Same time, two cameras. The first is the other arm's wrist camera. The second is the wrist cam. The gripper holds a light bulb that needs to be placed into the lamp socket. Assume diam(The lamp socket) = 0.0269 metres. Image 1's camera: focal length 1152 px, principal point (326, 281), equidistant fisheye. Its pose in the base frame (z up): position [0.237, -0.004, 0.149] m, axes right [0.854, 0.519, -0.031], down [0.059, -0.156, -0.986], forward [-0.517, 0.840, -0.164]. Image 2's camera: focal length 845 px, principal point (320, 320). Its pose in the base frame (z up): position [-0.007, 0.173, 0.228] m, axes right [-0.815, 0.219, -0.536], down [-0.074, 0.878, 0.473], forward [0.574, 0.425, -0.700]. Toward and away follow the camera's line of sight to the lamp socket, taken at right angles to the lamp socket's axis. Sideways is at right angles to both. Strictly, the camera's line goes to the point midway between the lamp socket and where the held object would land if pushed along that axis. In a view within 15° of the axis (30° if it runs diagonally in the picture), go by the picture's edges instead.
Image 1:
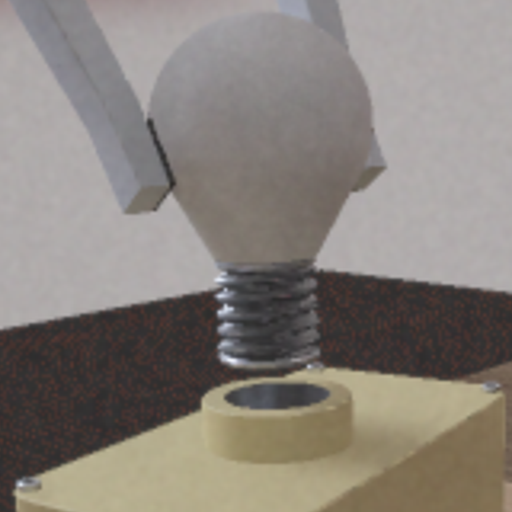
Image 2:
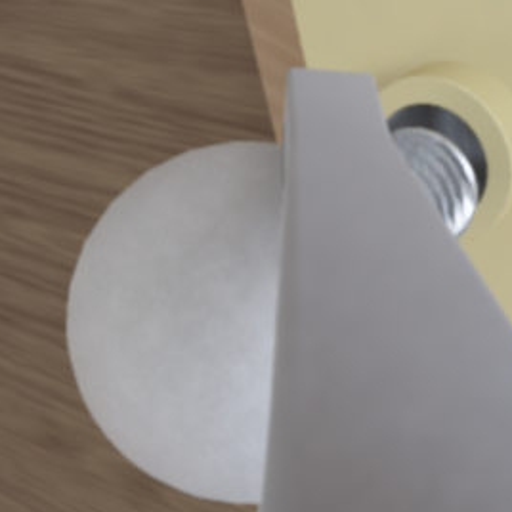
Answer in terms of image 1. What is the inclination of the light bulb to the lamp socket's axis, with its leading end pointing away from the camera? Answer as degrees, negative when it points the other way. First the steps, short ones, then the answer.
If it were straight, the light bulb would be seen about 77° from end-on
It's seen about 77° from end-on
Its tail end leans 77 - 77 = 0°
=> 0
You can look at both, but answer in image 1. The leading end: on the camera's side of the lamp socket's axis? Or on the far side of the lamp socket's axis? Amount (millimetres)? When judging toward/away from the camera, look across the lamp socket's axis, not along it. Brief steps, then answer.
Image 1: leading end at (269, 358), lamp socket at (277, 395)
Image 2: leading end at (422, 186), lamp socket at (428, 165)
Let g be the gap along the axis, d the offset away from image 1's camera, and s the offset to the right in image 1
s ≈ -1.5 mm
In image 1 it looks 9.3 mm out along the axis: 0.97 g + 0.26 d = 9.3
In image 2 it looks 2.5 mm across the axis (down is positive): 1.0 d + 0.06 s = 2.5
Solving: g = 8.9 mm, d = 2.6 mm
=> Far side, 2.6 mm
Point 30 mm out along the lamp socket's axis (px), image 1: (272, 276)
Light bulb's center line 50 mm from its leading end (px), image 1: (261, 158)
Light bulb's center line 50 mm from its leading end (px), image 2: (283, 297)
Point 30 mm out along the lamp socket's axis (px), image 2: (357, 220)
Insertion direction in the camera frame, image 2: [0.54, -0.47, 0.70]
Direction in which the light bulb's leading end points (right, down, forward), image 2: [0.54, -0.47, 0.70]
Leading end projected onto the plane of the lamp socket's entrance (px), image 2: (441, 171)
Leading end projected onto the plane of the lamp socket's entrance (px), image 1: (271, 392)
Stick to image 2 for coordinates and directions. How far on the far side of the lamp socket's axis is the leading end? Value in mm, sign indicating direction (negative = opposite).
-1.6
